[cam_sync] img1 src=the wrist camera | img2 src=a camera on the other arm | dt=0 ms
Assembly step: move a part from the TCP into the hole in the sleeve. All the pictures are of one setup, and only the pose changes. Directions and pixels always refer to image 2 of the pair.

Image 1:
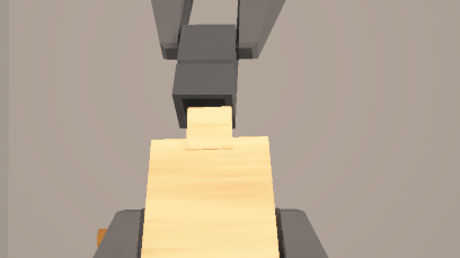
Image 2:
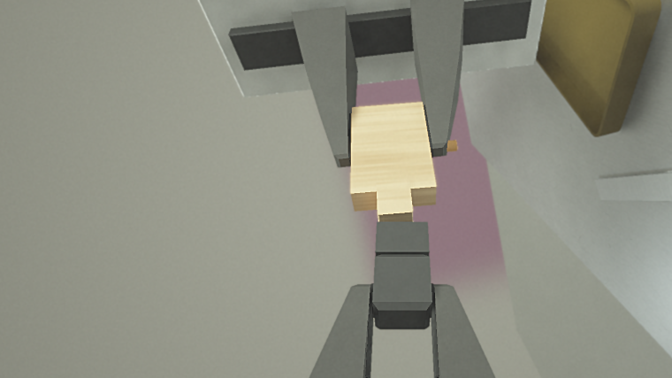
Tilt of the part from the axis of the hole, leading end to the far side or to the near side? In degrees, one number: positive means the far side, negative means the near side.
+2
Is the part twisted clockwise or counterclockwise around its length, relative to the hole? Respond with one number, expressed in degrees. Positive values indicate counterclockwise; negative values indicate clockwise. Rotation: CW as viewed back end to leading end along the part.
-2
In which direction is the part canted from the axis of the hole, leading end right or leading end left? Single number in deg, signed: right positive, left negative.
+4
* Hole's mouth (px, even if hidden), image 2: (402, 236)
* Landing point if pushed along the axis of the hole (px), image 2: (395, 232)
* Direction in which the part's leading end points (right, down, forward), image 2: [0.07, 0.73, -0.68]

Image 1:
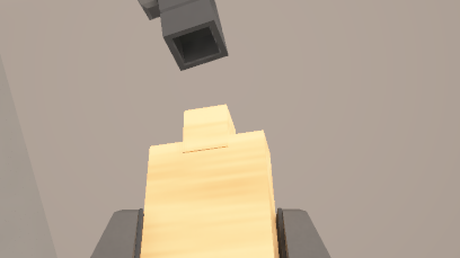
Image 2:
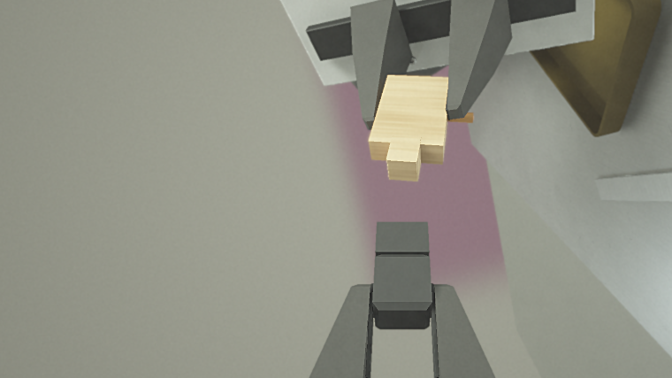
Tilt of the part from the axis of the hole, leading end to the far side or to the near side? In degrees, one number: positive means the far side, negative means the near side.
+1
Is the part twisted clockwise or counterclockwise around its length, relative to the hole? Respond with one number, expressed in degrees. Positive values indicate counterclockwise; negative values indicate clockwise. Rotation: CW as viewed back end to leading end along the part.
-3
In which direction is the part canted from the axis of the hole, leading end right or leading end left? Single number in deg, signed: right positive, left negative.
-8
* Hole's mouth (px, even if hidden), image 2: (402, 236)
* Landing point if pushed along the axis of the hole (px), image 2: (402, 236)
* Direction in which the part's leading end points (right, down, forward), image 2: [-0.15, 0.71, -0.69]

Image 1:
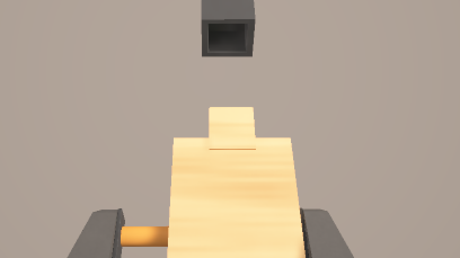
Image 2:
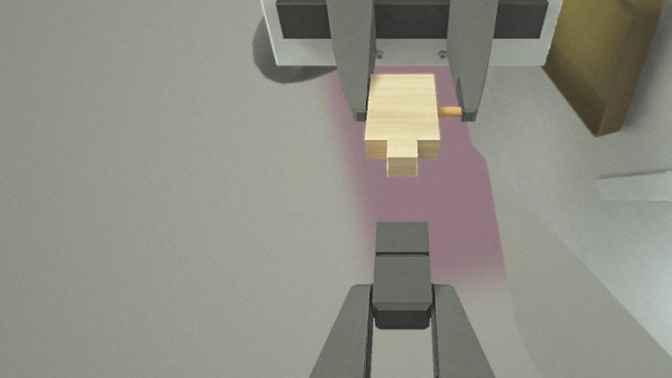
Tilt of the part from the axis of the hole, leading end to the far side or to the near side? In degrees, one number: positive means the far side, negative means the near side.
0
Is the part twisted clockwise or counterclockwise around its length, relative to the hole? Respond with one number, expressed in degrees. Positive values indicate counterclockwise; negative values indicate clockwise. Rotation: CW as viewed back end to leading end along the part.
0
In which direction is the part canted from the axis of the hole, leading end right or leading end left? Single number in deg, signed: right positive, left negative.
0
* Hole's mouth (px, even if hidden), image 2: (402, 236)
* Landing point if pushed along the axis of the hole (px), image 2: (402, 236)
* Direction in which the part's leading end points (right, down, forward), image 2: [0.00, 0.71, -0.71]
